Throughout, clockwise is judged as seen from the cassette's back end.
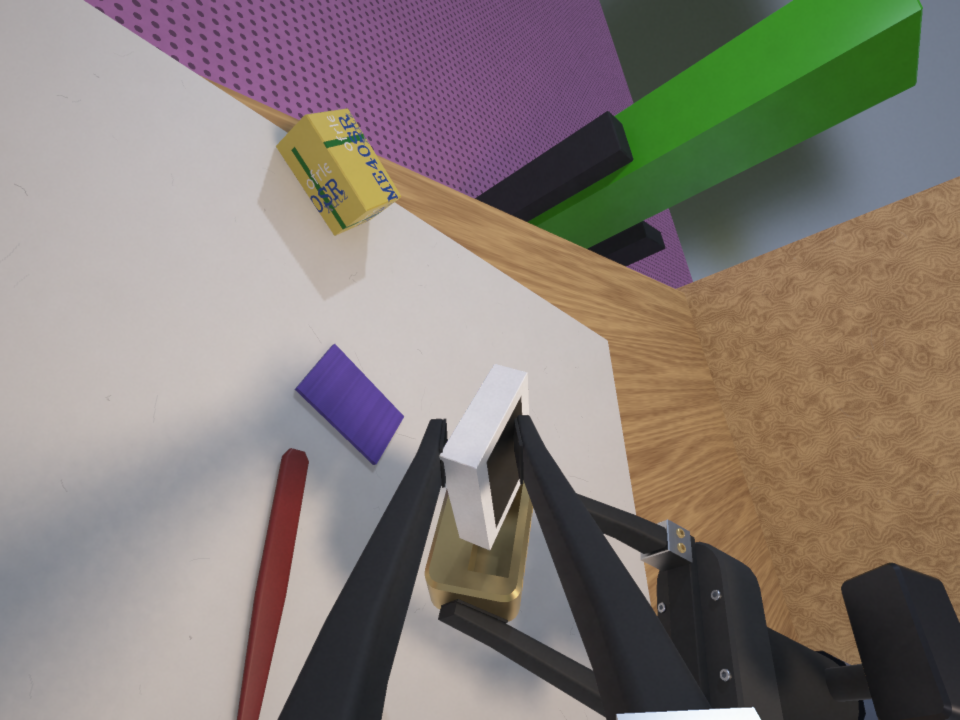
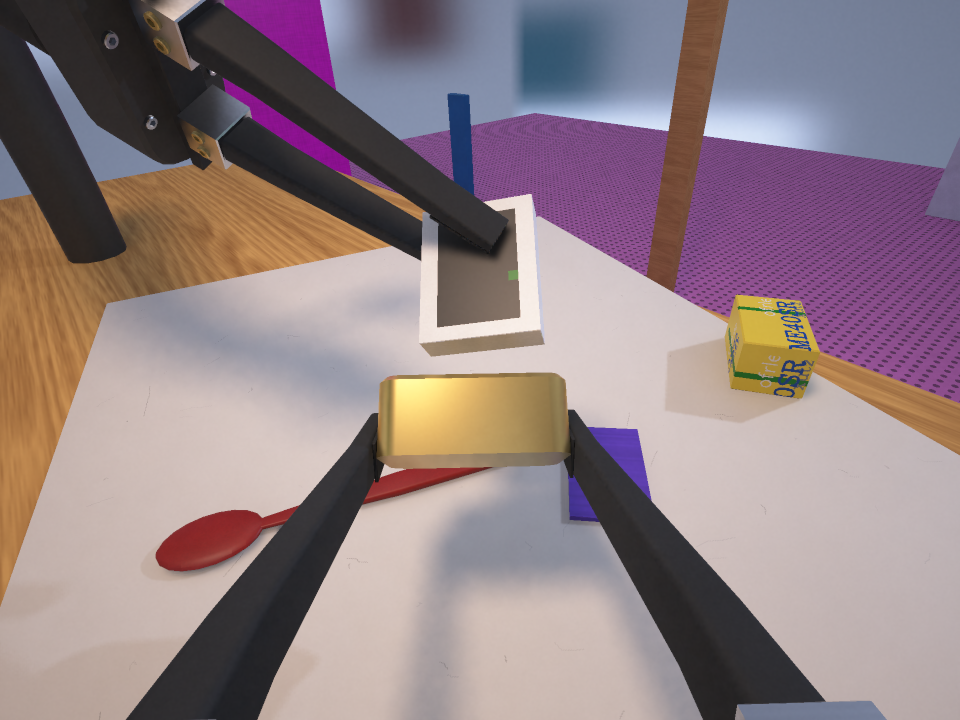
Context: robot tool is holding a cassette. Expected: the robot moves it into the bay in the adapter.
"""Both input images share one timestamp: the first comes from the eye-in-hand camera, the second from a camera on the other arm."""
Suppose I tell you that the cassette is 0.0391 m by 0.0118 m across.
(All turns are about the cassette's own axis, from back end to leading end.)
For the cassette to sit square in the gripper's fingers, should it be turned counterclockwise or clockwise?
Counterclockwise
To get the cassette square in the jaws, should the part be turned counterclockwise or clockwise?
Counterclockwise
